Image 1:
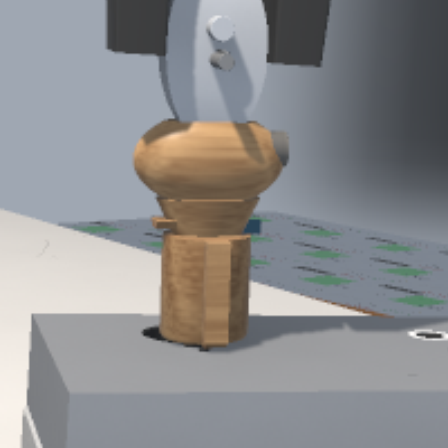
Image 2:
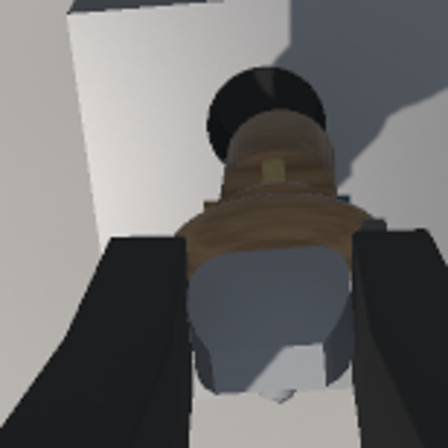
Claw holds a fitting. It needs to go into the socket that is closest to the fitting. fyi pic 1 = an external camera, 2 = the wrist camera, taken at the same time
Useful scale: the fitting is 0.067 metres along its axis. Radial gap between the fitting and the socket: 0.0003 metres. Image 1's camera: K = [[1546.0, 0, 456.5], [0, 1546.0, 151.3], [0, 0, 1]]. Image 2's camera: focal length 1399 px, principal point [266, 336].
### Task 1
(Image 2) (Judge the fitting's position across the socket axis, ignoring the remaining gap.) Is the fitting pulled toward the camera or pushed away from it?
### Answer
pushed
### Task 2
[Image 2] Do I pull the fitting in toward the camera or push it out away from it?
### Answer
Pull it in toward the camera, 5.3 mm.
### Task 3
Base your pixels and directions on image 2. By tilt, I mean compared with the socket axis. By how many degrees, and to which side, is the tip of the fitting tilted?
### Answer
2° to the right
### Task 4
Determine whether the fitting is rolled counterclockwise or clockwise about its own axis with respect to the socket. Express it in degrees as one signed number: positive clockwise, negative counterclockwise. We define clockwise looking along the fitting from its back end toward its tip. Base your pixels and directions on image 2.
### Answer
-1
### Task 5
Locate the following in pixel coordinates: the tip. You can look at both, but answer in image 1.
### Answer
[203, 334]
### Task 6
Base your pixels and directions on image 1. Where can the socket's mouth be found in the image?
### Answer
[189, 334]
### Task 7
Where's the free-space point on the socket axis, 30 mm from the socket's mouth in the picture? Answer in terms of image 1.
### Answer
[199, 176]
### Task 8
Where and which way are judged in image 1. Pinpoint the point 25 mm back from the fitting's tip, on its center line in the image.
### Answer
[208, 202]
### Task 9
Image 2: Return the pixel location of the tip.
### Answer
[280, 161]
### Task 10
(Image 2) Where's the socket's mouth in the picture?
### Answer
[266, 125]
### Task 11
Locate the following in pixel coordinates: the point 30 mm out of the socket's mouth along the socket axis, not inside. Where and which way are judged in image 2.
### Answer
[268, 193]
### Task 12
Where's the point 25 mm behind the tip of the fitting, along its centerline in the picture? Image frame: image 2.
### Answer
[277, 223]
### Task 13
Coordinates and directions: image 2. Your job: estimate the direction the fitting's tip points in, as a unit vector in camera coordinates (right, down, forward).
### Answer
[0.03, -0.44, 0.90]
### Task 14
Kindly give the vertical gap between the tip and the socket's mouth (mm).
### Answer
1.0
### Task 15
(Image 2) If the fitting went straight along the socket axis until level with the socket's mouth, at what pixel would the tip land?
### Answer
[280, 159]
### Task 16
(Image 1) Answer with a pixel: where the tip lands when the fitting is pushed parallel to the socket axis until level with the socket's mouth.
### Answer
[203, 340]
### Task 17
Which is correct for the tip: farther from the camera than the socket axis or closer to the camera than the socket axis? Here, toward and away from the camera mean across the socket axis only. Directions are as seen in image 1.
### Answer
Closer
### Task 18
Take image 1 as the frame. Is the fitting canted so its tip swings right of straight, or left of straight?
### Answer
Right
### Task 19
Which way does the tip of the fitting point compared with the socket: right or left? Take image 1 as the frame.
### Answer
Right
